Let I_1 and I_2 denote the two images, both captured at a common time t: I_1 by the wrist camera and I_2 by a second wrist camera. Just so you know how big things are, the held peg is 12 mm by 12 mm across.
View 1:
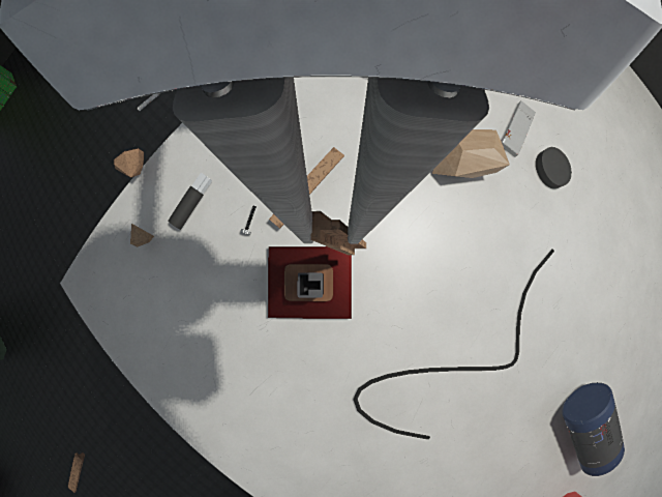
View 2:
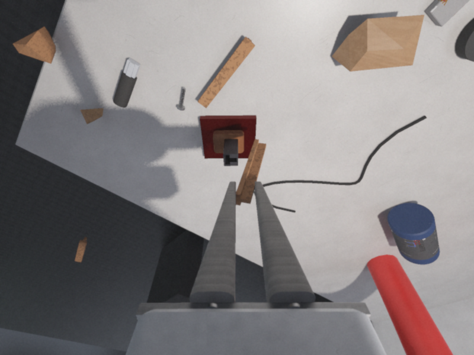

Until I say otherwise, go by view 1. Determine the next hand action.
Tilt the held peg's rear end 13.9 degrees to the right, pivoting on its tip. Move the held peg 0.0320 m to the left and 0.0260 m toward the bottom of the picture. Then guide it straight in.
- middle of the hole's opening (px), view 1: (310, 285)
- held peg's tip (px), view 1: (357, 246)
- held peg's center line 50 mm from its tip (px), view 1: (342, 235)
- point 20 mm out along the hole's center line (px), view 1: (307, 286)
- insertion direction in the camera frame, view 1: [0.00, 0.08, 1.00]
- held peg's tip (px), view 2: (260, 144)
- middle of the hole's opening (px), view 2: (230, 160)
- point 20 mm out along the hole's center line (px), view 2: (230, 171)
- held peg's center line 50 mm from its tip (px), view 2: (251, 174)
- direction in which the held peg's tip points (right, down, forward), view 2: [0.24, -0.62, 0.75]
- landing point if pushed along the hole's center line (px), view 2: (259, 140)
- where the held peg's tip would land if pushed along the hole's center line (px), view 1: (356, 247)
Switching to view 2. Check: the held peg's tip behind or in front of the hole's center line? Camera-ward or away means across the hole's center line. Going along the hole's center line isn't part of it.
in front
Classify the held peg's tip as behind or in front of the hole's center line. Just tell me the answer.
in front
